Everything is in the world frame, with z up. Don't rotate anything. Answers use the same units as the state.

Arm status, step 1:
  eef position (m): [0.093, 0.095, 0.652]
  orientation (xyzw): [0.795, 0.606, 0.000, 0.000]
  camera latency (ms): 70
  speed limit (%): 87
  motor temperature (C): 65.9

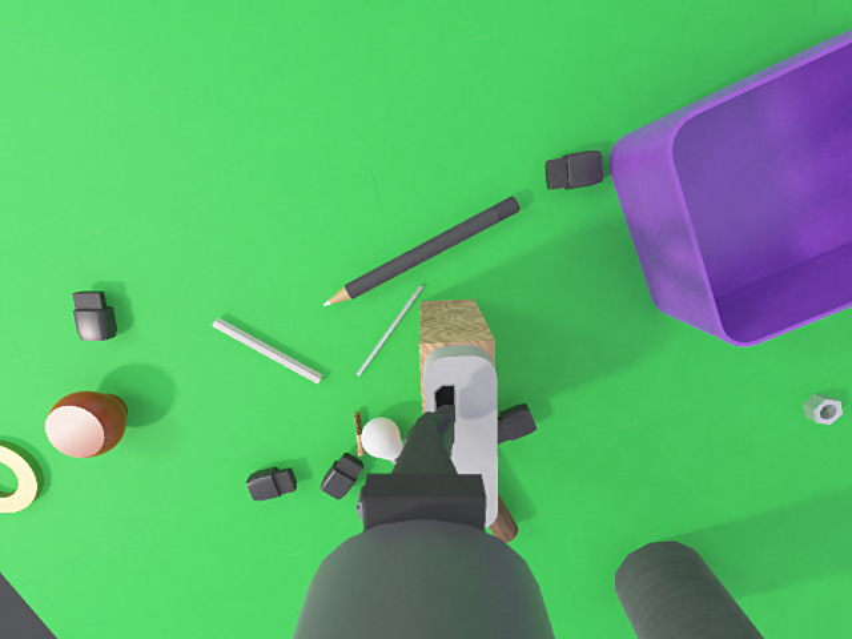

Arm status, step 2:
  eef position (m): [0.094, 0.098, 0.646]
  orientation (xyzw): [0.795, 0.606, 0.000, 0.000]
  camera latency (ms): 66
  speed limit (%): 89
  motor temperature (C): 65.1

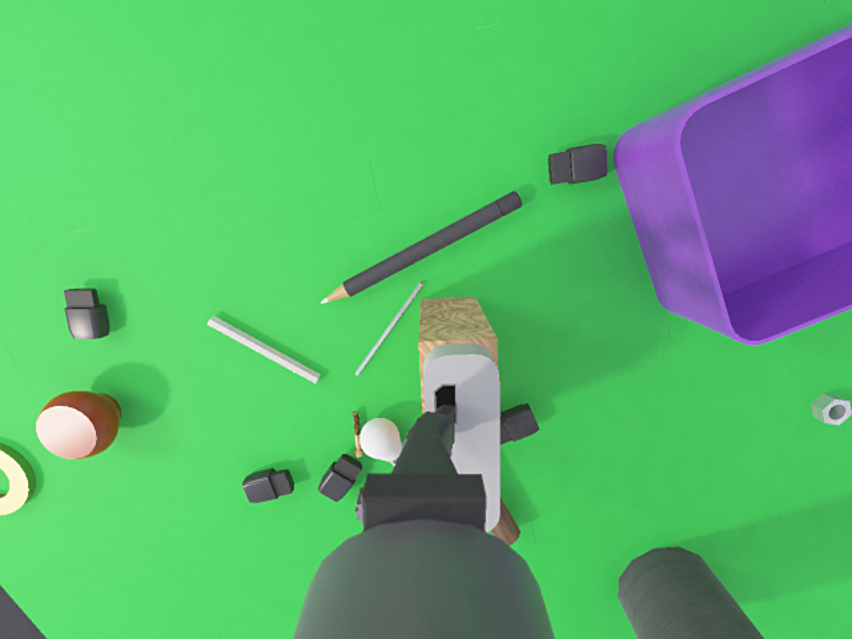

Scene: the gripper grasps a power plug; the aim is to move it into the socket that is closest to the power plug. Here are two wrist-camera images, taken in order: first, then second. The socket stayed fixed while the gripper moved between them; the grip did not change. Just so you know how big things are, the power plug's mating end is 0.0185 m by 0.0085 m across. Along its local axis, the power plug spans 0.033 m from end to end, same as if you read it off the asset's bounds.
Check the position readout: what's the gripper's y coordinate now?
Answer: 0.098 m
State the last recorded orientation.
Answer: [0.795, 0.606, 0.000, 0.000]
